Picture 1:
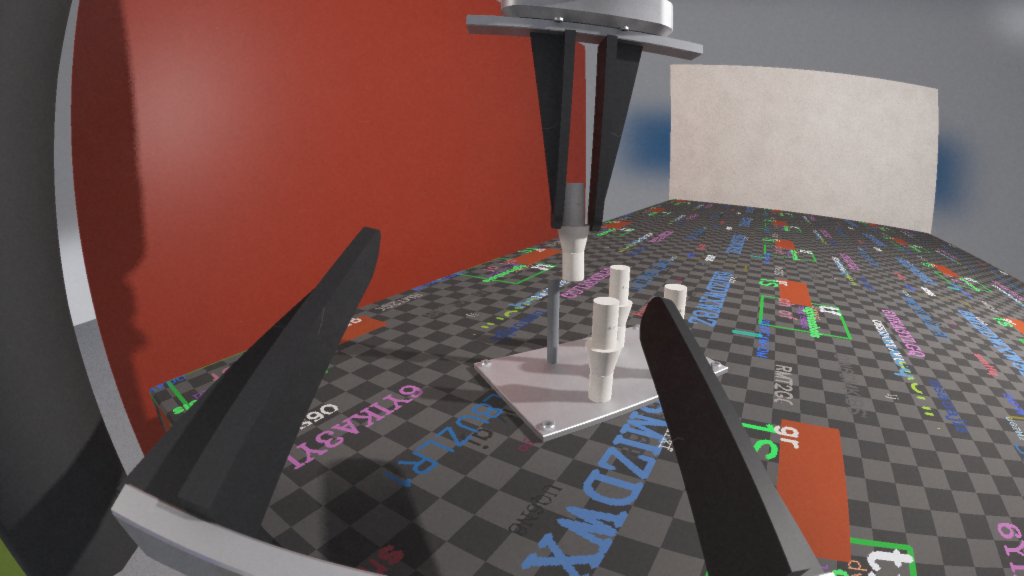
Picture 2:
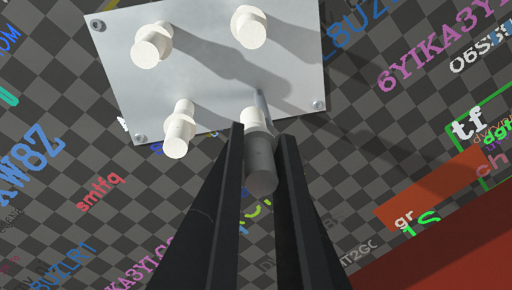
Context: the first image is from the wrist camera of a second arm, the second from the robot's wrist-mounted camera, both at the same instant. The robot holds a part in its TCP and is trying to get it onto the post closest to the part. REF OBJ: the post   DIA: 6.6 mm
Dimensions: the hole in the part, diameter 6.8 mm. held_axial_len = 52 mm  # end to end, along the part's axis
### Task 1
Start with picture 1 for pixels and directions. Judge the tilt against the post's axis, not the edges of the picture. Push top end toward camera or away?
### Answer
toward
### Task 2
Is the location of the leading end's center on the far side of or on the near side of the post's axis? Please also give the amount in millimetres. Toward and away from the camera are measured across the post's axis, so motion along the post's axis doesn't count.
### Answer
near side, 4.2 mm
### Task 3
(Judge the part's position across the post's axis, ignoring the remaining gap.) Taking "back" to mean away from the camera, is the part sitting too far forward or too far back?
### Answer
too far forward
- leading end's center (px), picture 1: (572, 279)
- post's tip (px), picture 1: (553, 277)
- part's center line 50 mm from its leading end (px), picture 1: (573, 187)
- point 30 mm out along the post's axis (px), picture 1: (554, 224)
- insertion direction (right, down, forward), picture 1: [0.01, 0.96, 0.28]
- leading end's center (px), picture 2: (252, 116)
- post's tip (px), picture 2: (268, 130)
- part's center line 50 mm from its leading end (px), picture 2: (261, 179)
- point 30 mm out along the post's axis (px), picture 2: (275, 162)
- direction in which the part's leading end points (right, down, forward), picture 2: [-0.08, -0.53, 0.85]
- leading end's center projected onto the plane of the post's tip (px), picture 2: (252, 116)
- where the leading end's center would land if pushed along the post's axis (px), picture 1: (572, 280)
